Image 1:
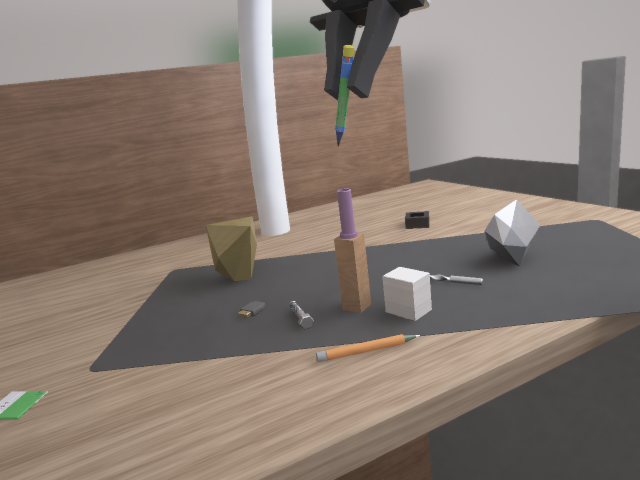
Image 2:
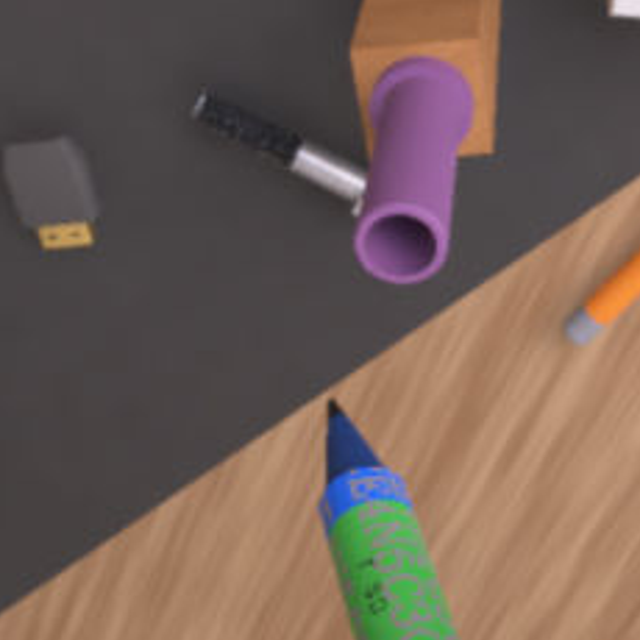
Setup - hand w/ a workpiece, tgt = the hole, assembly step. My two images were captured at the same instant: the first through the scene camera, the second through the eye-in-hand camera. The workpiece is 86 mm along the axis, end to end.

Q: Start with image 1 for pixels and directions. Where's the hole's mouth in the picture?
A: (343, 190)
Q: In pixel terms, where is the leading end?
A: (338, 146)
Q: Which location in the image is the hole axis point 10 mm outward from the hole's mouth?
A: (342, 179)
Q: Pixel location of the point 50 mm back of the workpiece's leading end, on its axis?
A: (344, 90)
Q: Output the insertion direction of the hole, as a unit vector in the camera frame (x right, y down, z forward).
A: [0.13, 0.95, 0.30]
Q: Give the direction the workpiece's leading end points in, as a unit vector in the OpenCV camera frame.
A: [-0.08, 0.84, 0.53]
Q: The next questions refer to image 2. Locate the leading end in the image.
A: (331, 401)
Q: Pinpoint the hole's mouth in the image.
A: (400, 245)
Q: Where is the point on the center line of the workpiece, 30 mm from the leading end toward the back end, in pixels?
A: (398, 613)
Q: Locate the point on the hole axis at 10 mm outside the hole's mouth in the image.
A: (394, 286)
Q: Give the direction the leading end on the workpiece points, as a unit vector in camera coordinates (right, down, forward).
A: [-0.32, -0.53, 0.79]
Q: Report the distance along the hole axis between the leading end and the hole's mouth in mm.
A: 39.1 mm
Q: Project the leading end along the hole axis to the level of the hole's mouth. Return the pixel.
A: (368, 218)
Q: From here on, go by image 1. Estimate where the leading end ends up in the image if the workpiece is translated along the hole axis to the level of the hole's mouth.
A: (342, 188)
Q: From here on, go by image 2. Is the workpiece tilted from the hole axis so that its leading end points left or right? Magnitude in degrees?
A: left, 19 deg
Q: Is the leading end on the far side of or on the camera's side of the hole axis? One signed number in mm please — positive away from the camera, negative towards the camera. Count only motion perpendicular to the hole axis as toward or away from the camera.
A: -3.4
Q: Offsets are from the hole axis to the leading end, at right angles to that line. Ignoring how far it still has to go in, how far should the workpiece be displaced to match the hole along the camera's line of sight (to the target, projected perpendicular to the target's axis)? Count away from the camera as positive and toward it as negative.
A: +3.4 mm
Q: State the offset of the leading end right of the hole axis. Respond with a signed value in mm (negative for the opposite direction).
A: -4.9
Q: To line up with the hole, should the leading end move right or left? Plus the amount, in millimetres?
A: right, 4.9 mm
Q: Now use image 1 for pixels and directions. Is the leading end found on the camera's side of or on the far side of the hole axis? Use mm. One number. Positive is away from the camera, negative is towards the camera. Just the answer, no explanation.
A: 5.9
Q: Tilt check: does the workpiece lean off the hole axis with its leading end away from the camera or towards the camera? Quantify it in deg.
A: away, 15 deg
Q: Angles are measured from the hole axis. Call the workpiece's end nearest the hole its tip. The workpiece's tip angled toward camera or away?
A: away
